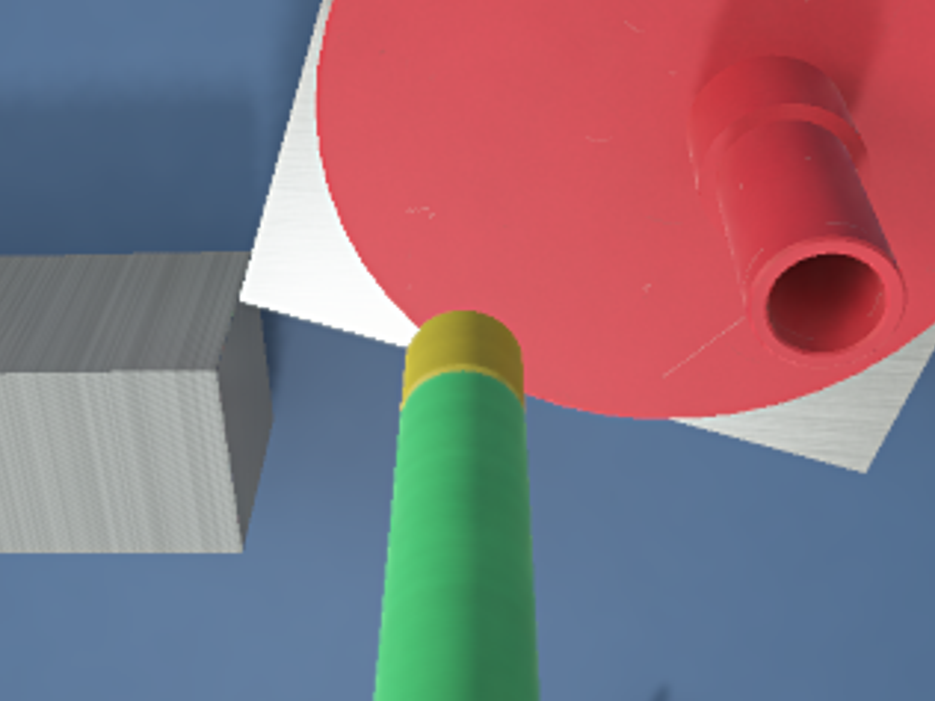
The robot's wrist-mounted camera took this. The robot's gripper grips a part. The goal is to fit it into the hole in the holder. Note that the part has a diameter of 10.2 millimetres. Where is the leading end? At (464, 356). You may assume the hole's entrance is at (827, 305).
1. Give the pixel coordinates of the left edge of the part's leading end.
(418, 363)
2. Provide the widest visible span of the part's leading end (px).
93 px
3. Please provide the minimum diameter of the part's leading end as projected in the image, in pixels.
81 px
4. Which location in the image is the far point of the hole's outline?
(831, 353)
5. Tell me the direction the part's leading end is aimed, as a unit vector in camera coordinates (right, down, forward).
[0.06, -0.39, 0.92]
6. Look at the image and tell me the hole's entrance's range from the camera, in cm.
15.9 cm
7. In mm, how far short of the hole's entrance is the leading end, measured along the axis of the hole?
22.4 mm
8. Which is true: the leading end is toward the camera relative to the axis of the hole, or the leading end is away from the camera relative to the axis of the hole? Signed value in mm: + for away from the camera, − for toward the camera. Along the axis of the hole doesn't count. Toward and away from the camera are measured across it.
-14.7
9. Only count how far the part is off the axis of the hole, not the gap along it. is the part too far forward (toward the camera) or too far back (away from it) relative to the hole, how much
too far forward, 14.7 mm
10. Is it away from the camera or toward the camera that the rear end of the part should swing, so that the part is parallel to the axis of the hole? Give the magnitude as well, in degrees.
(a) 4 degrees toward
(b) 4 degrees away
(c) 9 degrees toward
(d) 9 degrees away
b
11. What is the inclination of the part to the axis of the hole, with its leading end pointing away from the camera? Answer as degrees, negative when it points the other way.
4
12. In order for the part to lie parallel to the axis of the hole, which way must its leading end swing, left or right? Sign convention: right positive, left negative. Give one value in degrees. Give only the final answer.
2
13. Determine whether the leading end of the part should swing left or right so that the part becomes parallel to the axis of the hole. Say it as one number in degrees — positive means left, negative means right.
-2
